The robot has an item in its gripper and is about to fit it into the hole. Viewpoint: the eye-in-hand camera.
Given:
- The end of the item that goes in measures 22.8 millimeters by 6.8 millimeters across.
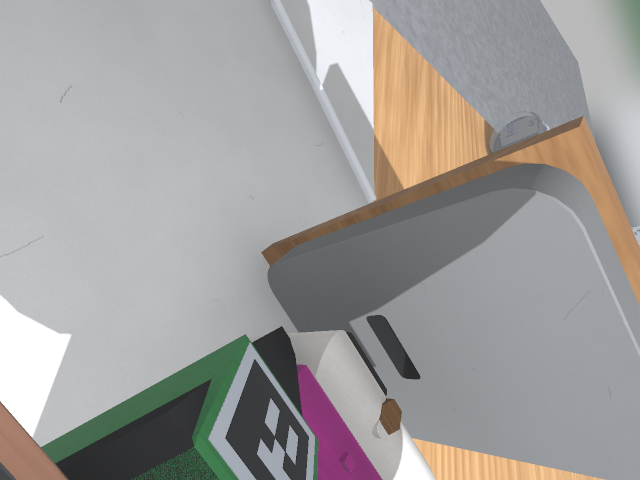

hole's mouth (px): (393, 347)
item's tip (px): (362, 362)
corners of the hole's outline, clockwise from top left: (364, 316), (383, 314), (422, 379), (402, 378)
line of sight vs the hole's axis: 54°
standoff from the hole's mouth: 8 mm
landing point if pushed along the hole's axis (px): (375, 342)
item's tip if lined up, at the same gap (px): (379, 368)
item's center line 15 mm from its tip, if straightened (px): (332, 403)
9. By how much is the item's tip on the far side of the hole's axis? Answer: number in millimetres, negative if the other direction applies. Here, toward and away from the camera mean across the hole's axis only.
3
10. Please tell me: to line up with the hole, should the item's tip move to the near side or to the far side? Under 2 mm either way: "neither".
near side
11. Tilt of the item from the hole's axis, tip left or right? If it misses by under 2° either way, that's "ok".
ok
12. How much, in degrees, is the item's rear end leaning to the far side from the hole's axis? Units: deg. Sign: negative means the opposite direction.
0
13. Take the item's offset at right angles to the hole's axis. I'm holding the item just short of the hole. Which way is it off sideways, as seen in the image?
Left.
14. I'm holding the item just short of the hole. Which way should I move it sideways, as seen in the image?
Right.
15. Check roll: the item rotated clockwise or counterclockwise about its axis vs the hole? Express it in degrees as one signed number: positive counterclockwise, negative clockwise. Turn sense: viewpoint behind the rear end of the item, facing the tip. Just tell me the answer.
0
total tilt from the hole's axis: 0°
